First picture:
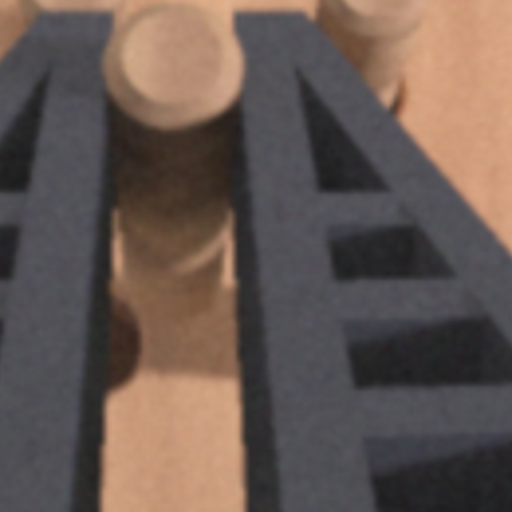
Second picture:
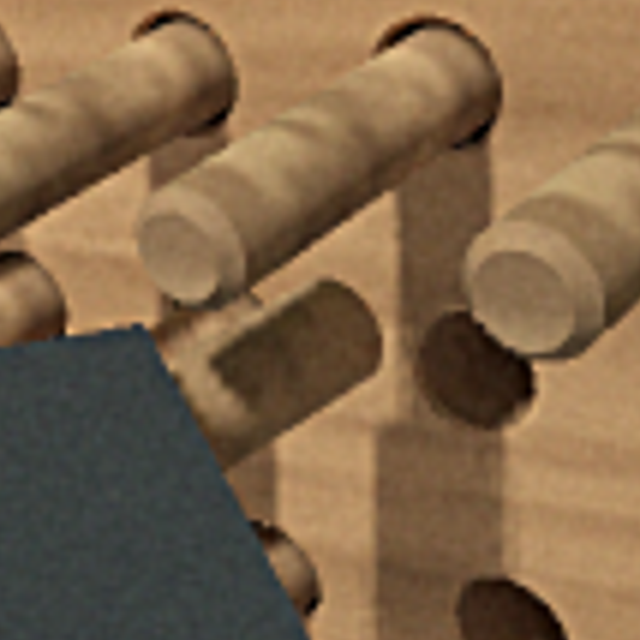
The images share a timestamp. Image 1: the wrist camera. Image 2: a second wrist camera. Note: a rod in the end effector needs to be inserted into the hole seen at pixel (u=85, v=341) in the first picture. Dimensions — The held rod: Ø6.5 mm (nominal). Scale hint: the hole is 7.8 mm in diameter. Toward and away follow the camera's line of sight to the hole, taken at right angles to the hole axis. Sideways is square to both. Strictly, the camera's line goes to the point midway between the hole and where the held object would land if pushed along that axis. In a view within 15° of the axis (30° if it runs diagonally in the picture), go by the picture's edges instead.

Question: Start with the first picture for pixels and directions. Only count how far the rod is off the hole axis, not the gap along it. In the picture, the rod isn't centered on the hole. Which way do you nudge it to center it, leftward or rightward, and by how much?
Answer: Leftward, 6.1 mm
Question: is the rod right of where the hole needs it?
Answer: yes
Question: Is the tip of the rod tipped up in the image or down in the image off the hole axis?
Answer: Down
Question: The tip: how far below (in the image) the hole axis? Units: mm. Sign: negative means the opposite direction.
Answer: -3.3
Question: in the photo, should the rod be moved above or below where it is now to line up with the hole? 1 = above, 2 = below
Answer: 2
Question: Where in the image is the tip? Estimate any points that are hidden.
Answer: (173,277)
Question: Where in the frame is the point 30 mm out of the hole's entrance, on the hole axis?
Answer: (50,267)
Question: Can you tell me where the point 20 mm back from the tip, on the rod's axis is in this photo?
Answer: (173,177)
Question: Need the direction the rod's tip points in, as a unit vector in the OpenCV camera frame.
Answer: [0.00, 0.51, 0.86]
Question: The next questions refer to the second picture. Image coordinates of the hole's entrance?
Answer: (473,374)
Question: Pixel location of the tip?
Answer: (347,324)
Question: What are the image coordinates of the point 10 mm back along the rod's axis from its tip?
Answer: (232,394)
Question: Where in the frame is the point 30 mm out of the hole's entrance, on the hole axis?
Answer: (179,636)
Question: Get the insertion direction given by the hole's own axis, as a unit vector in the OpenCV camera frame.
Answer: [0.63, -0.34, 0.69]
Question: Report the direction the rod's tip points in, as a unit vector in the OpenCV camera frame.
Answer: [0.72, -0.32, 0.62]
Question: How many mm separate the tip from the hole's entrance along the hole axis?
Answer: 7.3 mm
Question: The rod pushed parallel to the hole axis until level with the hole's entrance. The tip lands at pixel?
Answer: (410,275)
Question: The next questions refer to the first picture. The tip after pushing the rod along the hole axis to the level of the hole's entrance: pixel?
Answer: (175,294)
